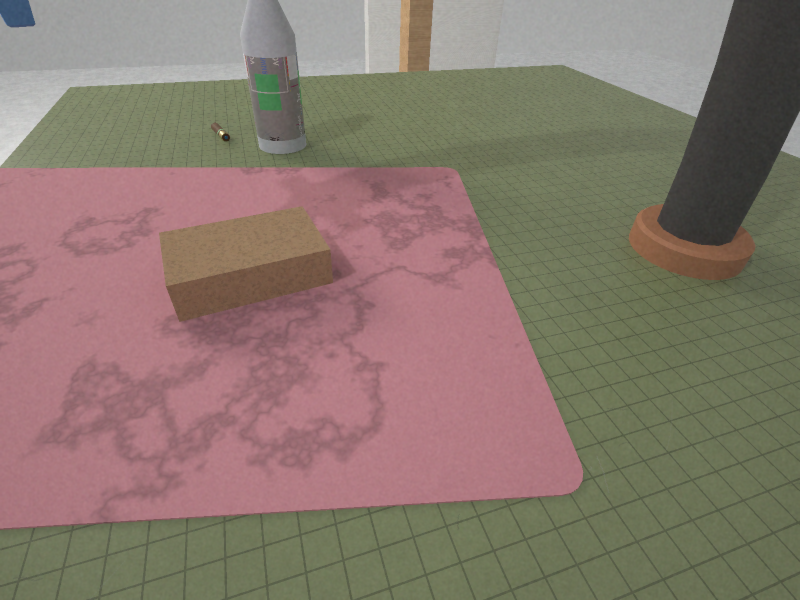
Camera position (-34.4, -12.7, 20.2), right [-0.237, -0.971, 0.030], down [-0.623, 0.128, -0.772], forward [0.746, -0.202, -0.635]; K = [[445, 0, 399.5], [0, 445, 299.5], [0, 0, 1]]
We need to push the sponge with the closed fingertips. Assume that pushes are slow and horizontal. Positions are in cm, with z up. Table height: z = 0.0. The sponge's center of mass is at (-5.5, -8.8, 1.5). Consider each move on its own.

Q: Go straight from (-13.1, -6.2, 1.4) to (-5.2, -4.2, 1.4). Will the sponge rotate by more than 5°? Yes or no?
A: Yes

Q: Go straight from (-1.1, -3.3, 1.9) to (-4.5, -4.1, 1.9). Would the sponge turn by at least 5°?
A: Yes

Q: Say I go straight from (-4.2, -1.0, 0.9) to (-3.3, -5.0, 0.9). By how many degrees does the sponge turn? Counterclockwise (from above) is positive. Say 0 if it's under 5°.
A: -11
